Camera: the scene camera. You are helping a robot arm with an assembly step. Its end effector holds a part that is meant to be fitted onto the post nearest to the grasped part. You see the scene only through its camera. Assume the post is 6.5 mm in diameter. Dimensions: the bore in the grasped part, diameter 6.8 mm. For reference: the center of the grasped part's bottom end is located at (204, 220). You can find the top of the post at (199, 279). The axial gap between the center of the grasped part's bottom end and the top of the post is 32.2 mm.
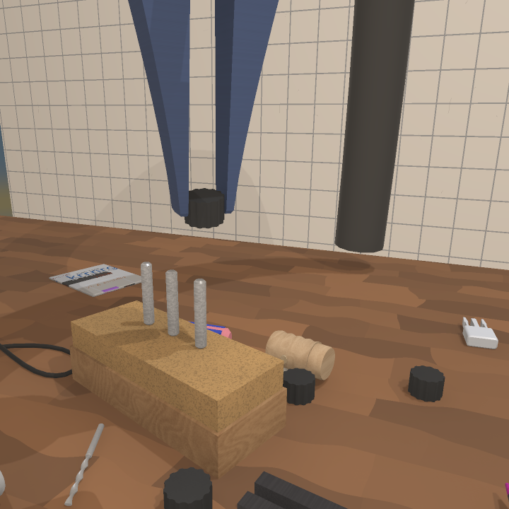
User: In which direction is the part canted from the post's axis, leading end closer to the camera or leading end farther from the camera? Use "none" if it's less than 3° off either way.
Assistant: Farther
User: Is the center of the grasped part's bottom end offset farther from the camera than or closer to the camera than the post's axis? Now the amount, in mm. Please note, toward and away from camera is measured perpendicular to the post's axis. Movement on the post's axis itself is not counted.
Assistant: Closer, 0.9 mm
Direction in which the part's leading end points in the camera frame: [-0.04, 0.87, 0.49]
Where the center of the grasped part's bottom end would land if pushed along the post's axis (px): (205, 280)
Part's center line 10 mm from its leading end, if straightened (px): (204, 200)
